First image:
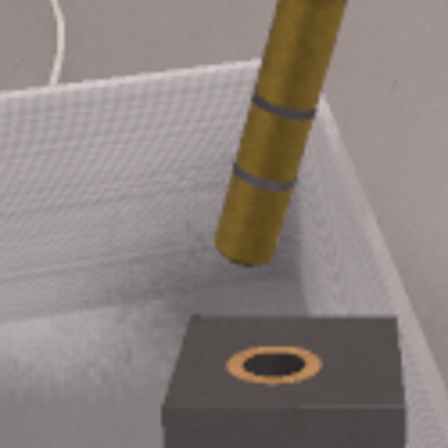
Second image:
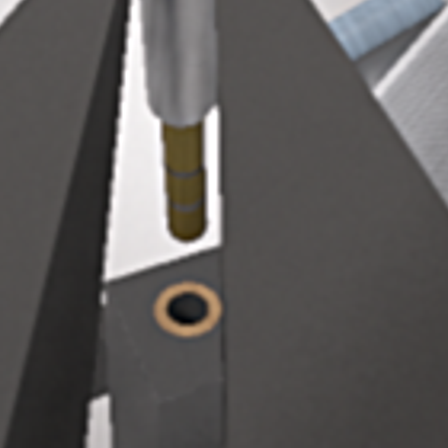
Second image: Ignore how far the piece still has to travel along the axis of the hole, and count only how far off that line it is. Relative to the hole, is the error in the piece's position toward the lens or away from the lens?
Away from the lens
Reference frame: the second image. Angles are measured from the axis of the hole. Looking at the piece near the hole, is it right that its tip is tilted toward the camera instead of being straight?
No
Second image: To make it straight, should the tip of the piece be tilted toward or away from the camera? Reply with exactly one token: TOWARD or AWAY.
TOWARD
